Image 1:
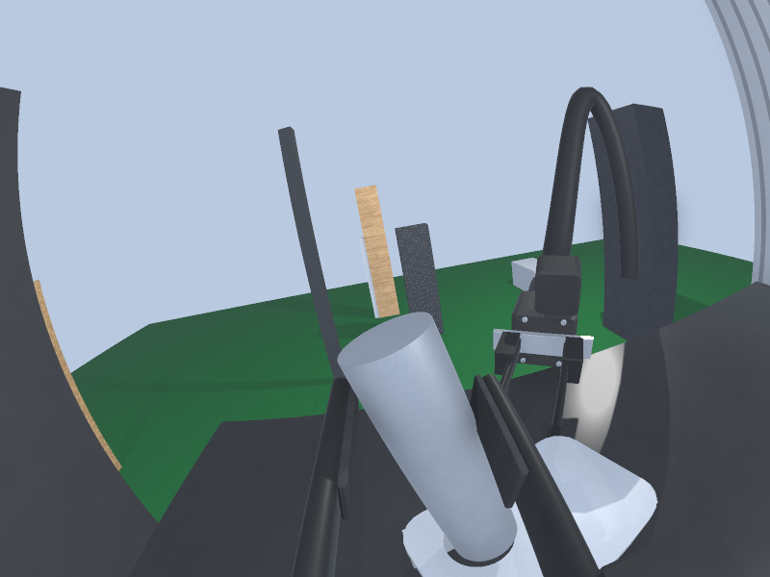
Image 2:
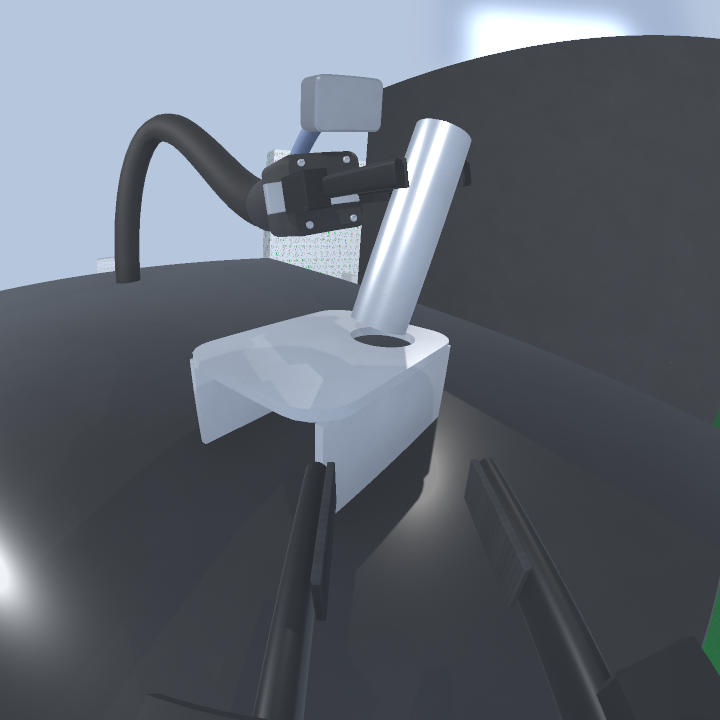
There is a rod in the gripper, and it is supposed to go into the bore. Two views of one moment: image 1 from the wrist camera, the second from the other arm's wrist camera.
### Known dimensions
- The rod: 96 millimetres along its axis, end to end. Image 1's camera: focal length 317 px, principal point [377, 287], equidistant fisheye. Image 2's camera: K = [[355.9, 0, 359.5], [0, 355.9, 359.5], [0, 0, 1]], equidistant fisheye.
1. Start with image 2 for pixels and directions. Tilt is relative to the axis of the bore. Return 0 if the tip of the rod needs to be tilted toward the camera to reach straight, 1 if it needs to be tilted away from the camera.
1
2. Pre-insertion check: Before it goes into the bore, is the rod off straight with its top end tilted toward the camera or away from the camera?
Its top end is tilted 6° away from the camera.
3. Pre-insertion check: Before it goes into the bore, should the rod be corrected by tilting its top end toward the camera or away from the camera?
Its top end should be tilted 6° toward the camera.
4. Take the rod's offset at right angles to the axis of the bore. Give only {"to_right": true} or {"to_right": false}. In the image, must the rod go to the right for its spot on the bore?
{"to_right": true}
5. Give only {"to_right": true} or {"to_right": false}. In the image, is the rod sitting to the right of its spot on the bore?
{"to_right": false}
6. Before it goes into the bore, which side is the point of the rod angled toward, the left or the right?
It's angled toward the left.
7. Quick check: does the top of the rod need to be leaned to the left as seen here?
Yes.
